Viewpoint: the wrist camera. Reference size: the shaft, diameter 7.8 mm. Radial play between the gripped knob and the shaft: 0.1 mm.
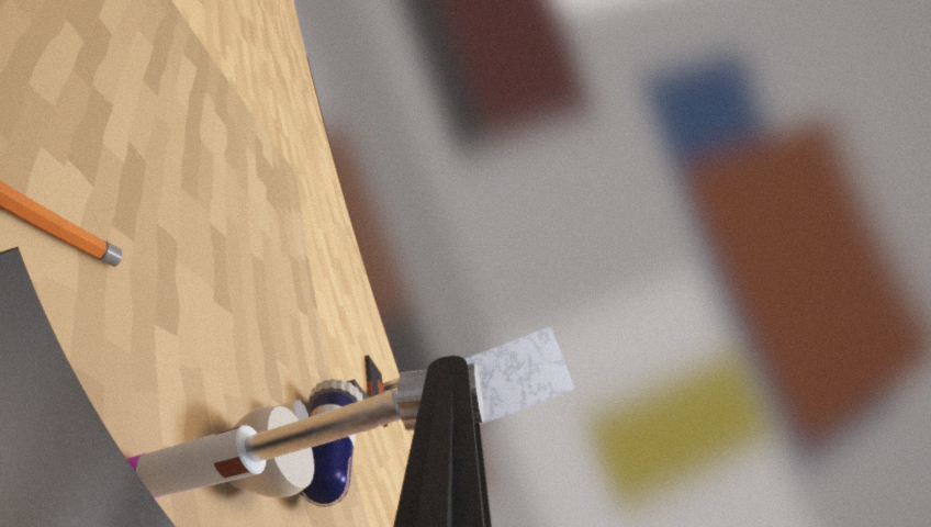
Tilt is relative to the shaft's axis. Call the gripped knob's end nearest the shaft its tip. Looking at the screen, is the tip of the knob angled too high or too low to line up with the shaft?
Too high
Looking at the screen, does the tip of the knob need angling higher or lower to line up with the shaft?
Lower
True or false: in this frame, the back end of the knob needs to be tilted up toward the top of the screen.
True
